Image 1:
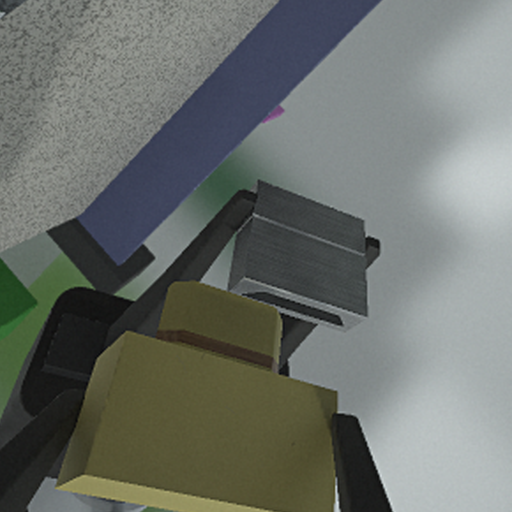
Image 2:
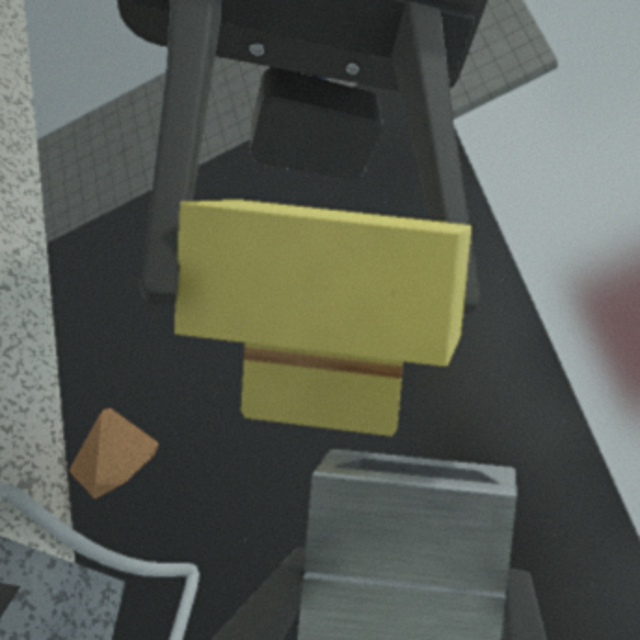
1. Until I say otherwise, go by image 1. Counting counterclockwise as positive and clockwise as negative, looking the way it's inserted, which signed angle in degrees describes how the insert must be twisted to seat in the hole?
2°
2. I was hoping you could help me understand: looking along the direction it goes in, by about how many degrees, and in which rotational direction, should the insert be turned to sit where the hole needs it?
2° counterclockwise
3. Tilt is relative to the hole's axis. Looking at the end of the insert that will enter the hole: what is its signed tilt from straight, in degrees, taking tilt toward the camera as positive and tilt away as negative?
3°
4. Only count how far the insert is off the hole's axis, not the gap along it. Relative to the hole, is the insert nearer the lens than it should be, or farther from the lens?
Nearer
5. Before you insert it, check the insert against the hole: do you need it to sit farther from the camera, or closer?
Farther
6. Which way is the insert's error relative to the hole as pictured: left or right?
Left
